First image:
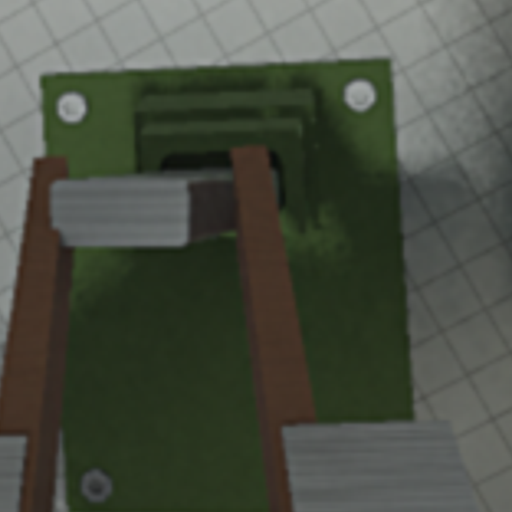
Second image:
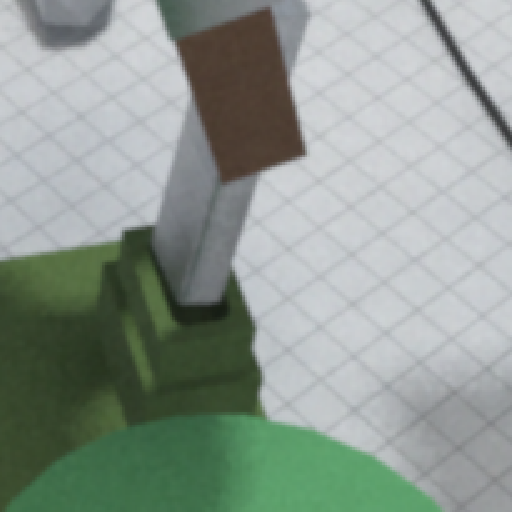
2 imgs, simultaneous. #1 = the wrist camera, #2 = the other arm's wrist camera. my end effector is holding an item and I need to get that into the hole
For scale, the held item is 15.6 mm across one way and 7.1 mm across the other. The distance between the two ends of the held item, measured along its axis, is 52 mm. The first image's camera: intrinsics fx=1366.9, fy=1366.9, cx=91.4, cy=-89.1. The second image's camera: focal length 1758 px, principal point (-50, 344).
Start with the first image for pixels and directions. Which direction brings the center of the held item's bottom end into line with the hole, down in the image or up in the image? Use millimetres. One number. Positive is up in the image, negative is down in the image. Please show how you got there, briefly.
Leading end at (225, 194), hole at (222, 183)
Gap along the axis ≈ 2.9 mm
Pushed straight in, it lands at (226, 190)
Its miss has a component of 6.5 px down in the image
Scale that way ≈ 6.88 px/mm
Offset = 6.5 / 6.88 = 0.9 mm
So: 0.9
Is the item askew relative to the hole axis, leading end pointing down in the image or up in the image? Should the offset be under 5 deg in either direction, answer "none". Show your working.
Leading end at (225, 194)
50 mm back along its center line: (122, 212)
If it were straight, that would be at (199, 291)
The difference has a component of 73.3 px up in the image
At about 9.25 px/mm, that's 73.3 / 9.25 = 7.9 mm
Its tail end leans asin(7.9 / 50) = 9° that way, so its leading end points down in the image
So: Down
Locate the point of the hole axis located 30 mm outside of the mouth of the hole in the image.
(208, 232)
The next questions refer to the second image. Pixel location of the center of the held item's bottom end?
(185, 270)
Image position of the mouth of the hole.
(188, 278)
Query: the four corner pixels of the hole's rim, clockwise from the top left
(143, 239), (201, 230), (234, 318), (174, 328)
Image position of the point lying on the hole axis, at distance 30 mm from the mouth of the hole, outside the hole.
(210, 149)
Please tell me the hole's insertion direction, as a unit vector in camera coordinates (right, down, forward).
[0.00, 0.59, 0.81]
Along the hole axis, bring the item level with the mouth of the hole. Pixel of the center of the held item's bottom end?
(183, 281)
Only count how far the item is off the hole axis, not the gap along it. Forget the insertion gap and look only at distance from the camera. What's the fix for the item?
Move it away from the camera.
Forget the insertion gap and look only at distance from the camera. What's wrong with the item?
Too close to the camera.
